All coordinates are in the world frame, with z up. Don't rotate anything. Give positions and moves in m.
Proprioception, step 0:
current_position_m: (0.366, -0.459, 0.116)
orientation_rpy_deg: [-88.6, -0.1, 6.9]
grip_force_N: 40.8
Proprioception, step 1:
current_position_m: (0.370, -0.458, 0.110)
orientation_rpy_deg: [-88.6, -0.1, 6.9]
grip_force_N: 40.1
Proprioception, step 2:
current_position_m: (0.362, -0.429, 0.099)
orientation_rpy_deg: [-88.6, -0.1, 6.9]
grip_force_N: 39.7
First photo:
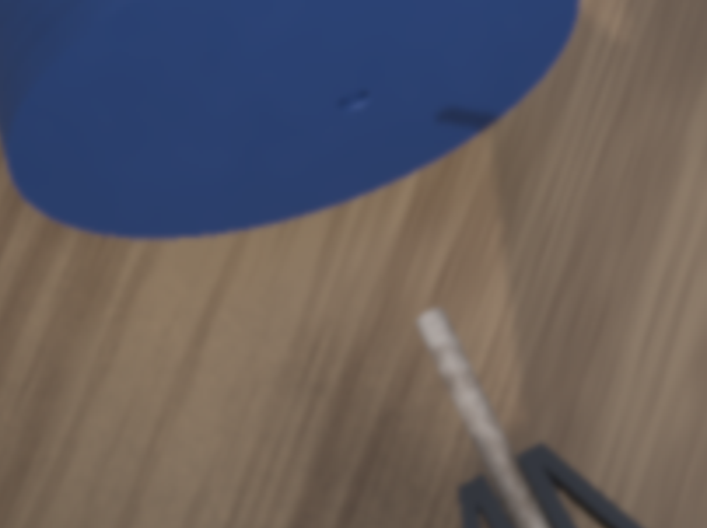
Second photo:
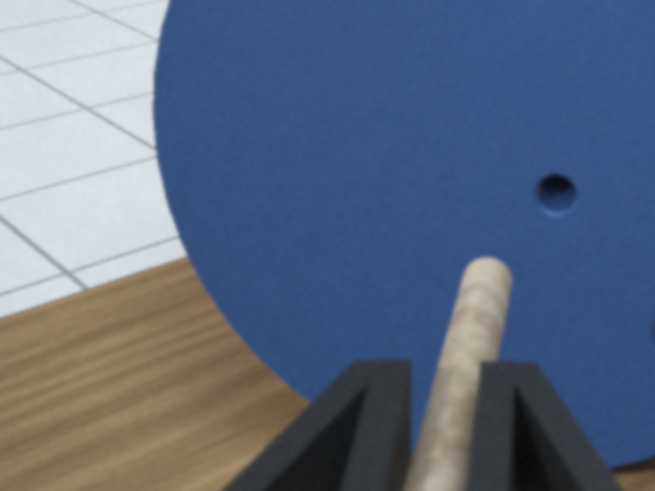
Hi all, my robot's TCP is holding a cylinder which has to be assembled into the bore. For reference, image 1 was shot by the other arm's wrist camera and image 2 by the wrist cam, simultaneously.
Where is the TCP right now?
(0.362, -0.429, 0.099)

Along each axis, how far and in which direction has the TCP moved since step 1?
(-0.008, 0.029, -0.011)
